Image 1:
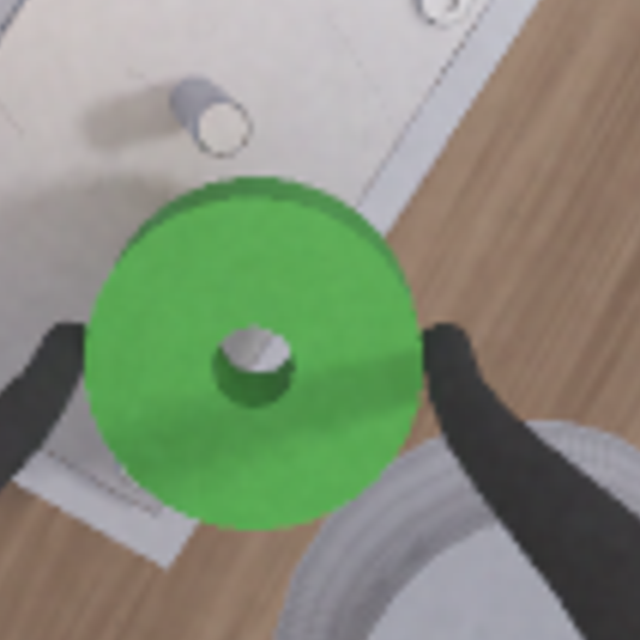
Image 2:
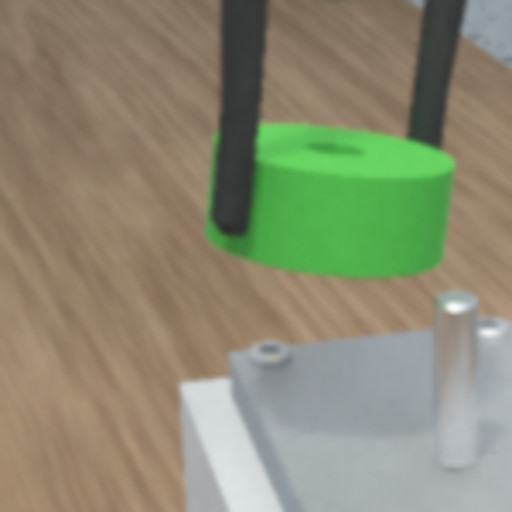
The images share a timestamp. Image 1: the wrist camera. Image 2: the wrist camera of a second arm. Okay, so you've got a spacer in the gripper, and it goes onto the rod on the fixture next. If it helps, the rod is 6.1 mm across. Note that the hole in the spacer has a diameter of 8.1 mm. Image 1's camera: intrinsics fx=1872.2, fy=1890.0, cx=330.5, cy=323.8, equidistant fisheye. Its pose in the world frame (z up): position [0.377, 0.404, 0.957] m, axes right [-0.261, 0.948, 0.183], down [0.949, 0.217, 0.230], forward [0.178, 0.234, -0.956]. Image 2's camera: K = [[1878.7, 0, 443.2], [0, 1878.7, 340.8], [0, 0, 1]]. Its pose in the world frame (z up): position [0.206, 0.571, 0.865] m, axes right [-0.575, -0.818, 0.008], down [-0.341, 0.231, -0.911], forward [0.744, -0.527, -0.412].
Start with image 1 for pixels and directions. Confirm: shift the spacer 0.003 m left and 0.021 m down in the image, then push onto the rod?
No. That move goes the wrong way. Tilt the spacer's back end 10.3° right, pivoting on its leading end. Move the spacer 0.003 m left and 0.021 m up in the image. Then guide it straight on.
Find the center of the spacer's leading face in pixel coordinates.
x=257, y=334
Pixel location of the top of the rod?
x=222, y=128
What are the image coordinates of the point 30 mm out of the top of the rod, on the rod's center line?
x=265, y=172
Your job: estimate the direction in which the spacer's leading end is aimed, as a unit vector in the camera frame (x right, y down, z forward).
[-0.01, -0.23, 0.97]
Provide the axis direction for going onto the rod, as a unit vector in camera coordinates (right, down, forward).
[-0.18, -0.23, 0.96]
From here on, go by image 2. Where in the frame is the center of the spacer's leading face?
x=324, y=245
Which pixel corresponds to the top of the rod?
x=455, y=297
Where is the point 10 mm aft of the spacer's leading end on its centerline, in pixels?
x=332, y=175
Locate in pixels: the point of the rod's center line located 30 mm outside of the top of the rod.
x=458, y=82
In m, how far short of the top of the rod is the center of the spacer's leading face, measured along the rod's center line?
0.003 m
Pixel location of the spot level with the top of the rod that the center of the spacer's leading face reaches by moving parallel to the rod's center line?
x=324, y=265
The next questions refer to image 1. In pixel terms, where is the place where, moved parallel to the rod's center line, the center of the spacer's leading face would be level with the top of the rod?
x=253, y=327
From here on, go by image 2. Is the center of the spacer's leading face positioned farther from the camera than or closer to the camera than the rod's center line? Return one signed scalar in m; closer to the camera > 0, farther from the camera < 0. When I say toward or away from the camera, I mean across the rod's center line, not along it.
-0.012
